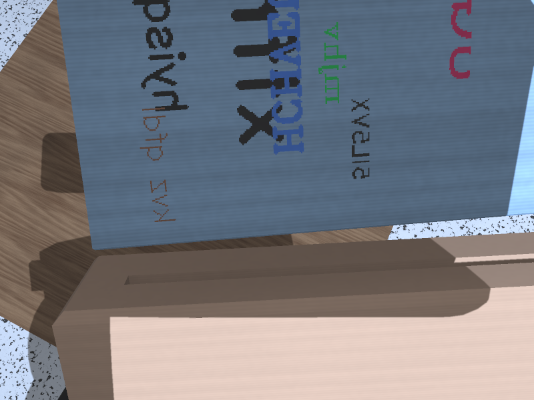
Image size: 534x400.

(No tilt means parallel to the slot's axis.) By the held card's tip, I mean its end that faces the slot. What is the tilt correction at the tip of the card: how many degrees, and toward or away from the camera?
5° away from the camera
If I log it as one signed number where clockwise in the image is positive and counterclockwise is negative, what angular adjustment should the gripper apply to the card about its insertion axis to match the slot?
6°
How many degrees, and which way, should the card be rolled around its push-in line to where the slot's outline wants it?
6° clockwise.
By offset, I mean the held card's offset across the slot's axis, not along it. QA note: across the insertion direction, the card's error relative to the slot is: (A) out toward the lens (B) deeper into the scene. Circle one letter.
A
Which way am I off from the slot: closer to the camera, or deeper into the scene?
Closer to the camera.
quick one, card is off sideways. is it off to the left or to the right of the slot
to the right
